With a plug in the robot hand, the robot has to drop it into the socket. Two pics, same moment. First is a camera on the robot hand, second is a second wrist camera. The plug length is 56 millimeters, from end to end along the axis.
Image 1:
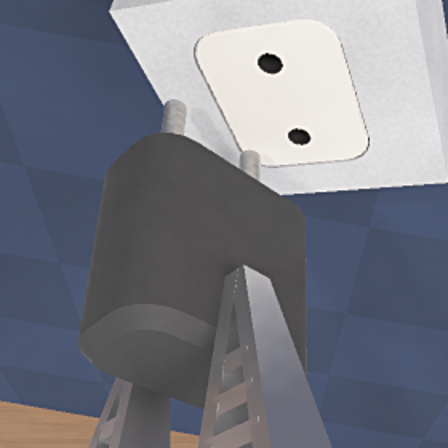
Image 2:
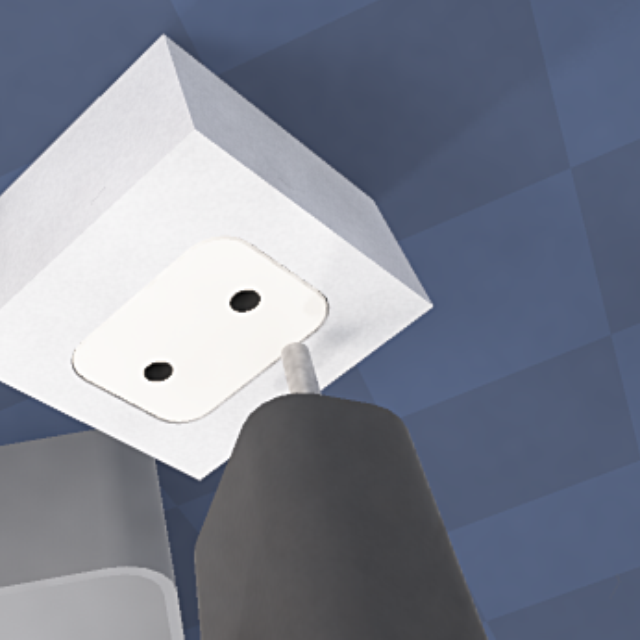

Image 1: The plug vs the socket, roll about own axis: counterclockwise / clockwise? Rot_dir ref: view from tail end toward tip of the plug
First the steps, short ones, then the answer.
Across its tip, its midline runs from (166,100) to (257,160)
Matched to the socket, that would run from (190,87) to (235,170)
So it's rolled about 29° counterclockwise
Answer: counterclockwise
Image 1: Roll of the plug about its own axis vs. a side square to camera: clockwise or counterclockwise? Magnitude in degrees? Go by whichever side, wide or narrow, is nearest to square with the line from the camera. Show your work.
Across its tip, its midline runs from (166,100) to (257,160)
Square to the camera, that would run from (155,125) to (271,138)
So it's rolled about 35° clockwise
Answer: clockwise, 35°
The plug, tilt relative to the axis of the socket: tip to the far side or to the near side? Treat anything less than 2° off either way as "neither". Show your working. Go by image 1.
If it were straight, the plug would be seen about 49° from end-on
It's seen about 44° from end-on
Its tail end leans 49 - 44 = 5° to the near side, so its tip points to the far side
Answer: far side
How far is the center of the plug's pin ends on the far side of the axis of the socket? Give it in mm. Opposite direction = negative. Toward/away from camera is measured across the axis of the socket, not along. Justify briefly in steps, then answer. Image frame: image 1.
Image 1: tip at (214,131), socket at (285,102)
Image 2: tip at (275,397), socket at (200,337)
Let g be the gap along the axis, d the offset away from image 1's camera, and s the offset to the right in image 1
s ≈ -12.2 mm
In image 1 it looks 8.9 mm out along the axis: 0.71 g + 0.7 d + 0.04 s = 8.9
In image 2 it looks 9.1 mm across the axis (right is positive): 1.0 d - 0.08 s = 9.1
Solving: g = 5.2 mm, d = 8.1 mm
Answer: 8.1
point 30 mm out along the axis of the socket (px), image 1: (258,224)
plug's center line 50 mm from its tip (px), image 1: (198,346)
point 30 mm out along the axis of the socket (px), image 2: (246,520)
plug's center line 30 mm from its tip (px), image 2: (313,576)
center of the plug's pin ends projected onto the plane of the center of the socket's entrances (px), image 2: (267,371)
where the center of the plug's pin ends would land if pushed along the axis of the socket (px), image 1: (219,113)
